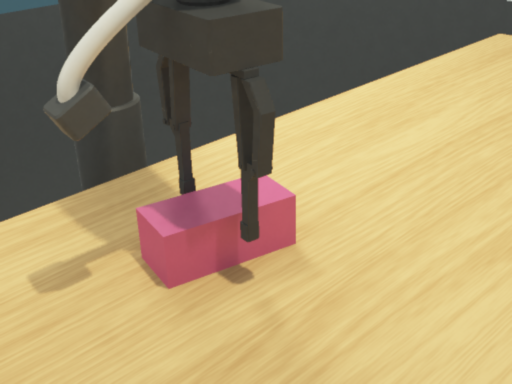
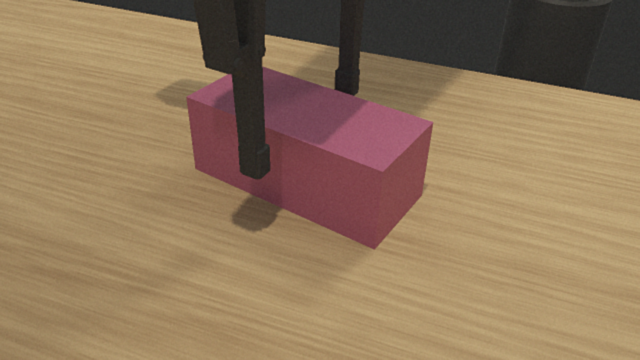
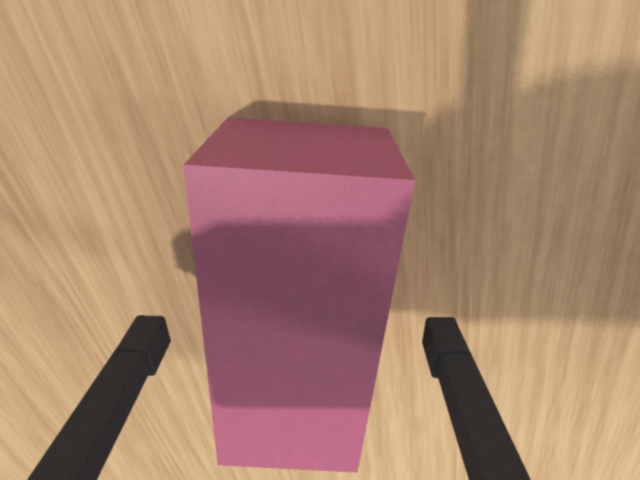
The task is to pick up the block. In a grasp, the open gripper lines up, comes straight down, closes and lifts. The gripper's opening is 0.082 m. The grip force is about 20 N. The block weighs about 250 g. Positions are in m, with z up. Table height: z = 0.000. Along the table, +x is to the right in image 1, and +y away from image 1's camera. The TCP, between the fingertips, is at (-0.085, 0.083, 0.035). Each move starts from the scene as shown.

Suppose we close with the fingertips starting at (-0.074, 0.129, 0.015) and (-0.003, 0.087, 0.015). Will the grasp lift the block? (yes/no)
no

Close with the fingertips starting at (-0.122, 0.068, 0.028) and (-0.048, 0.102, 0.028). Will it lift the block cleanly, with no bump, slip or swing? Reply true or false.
false

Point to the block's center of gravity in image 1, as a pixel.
(218, 226)

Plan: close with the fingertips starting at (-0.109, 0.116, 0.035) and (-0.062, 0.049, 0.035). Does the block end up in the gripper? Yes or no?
Yes

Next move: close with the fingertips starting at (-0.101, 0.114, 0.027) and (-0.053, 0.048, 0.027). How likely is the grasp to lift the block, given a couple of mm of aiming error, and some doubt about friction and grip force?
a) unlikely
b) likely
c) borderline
b

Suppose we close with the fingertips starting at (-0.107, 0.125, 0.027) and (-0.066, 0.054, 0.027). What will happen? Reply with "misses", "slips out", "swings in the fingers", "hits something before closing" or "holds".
holds

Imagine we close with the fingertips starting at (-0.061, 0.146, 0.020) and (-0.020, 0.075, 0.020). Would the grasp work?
Yes

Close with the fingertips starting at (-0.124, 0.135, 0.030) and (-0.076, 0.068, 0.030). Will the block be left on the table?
Yes

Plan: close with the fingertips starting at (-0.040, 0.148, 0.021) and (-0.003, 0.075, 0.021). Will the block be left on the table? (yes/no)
yes

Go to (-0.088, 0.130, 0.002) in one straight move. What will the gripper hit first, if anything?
The block

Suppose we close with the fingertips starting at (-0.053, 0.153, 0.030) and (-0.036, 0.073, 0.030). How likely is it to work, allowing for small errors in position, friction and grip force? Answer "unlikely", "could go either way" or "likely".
could go either way

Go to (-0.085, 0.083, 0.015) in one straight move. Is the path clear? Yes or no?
Yes
